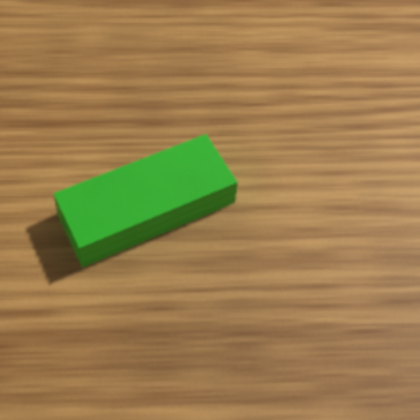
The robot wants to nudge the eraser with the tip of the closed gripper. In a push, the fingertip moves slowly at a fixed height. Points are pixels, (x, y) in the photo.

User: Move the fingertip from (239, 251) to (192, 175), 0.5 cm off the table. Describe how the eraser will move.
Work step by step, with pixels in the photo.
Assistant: In the photo, it goes mostly up.
The center of mass is at (146, 198).
The push's line passes right of the center of mass.
Pushing up, right of the center of mass, turns it counterclockwise.
Answer: It slides, and turns counterclockwise by about 40° (seen from above).
